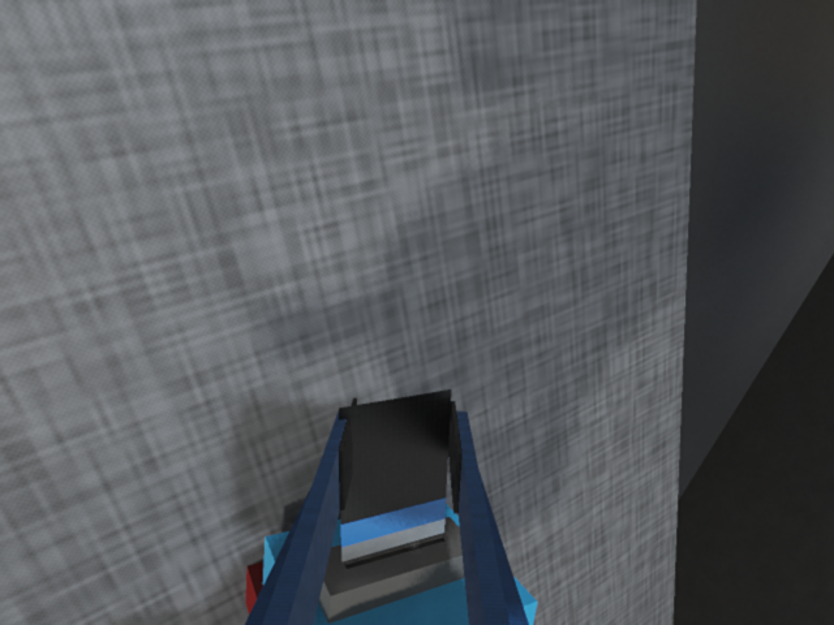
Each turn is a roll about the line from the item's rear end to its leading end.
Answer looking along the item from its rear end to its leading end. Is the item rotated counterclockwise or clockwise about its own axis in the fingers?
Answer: Counterclockwise
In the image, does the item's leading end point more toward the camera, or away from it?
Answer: Away
